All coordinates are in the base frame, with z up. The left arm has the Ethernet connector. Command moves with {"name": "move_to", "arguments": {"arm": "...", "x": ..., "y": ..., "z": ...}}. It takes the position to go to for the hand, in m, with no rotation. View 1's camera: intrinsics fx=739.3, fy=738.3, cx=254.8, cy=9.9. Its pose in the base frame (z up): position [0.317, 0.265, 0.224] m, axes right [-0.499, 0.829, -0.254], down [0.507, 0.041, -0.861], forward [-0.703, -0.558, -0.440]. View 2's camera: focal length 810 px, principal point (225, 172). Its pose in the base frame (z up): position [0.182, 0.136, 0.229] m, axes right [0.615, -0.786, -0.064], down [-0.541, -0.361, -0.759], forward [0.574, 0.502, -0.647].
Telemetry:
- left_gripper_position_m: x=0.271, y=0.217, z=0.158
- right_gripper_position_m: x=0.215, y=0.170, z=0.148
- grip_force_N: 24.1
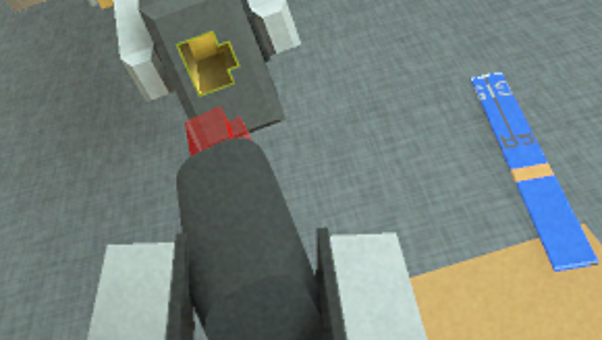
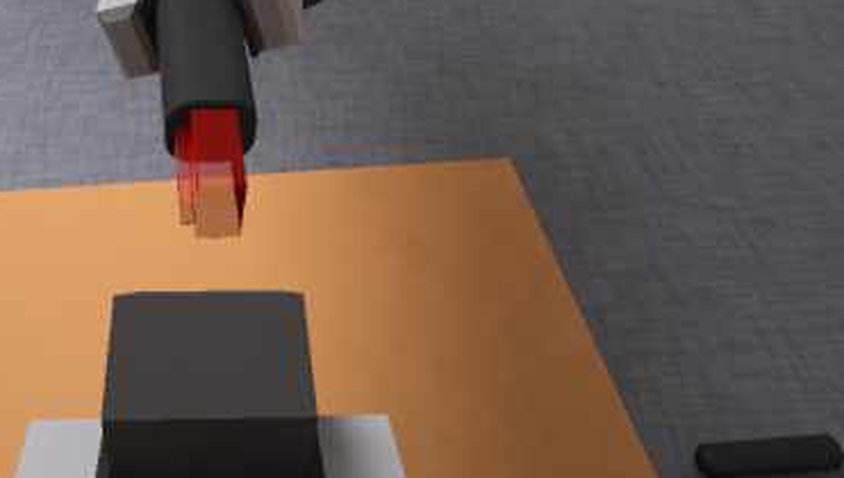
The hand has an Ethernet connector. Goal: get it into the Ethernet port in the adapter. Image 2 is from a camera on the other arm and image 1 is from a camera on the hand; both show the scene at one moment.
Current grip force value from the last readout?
24.1 N

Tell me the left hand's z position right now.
0.158 m
